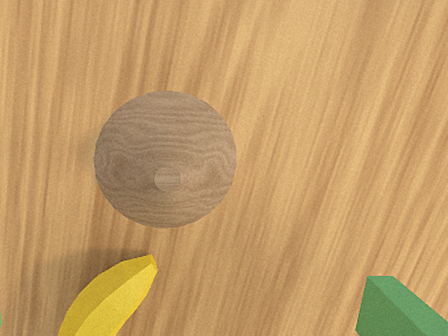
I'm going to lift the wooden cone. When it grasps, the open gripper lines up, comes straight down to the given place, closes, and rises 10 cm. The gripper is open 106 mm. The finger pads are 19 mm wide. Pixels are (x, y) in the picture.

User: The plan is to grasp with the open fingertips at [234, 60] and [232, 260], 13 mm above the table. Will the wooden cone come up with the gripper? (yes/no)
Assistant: no
